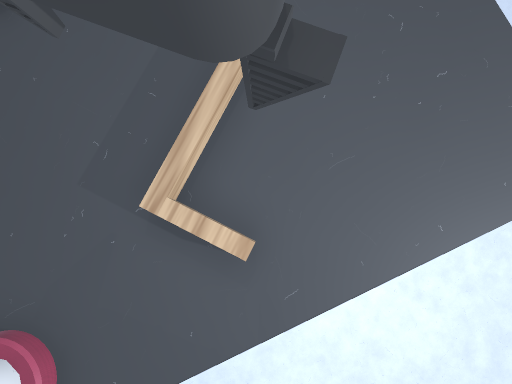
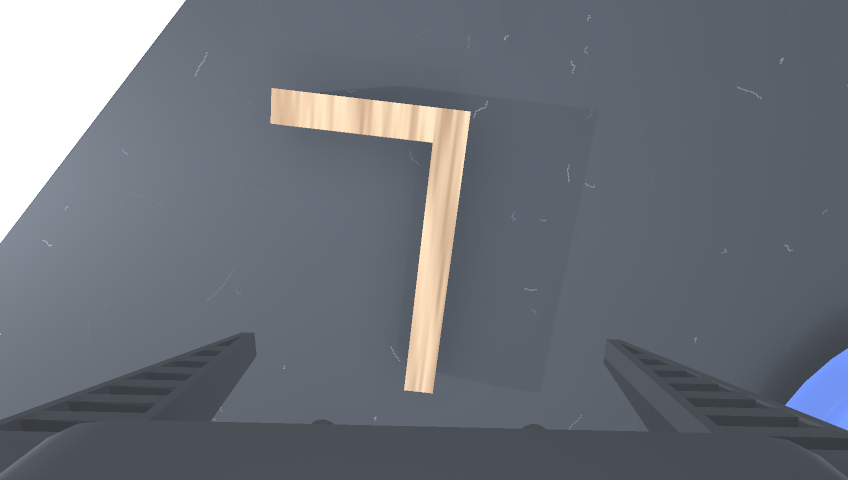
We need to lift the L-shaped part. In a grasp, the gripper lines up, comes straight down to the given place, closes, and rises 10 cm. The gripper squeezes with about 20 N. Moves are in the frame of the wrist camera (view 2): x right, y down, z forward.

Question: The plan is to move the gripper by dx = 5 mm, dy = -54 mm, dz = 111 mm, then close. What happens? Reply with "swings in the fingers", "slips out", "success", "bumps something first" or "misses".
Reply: success

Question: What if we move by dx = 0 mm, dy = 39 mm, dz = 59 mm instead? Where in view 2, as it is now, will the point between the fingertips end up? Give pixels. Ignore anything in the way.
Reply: [427, 397]

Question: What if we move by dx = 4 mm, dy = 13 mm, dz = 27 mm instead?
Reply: [437, 361]

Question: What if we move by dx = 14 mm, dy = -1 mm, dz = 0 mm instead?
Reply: [473, 344]

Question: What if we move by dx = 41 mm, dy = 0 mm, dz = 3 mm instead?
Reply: [557, 345]

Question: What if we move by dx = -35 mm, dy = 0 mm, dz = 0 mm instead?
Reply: [318, 347]

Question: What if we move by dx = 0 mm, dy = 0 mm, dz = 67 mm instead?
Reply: [427, 310]

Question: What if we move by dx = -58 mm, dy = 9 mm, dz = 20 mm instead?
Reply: [270, 356]
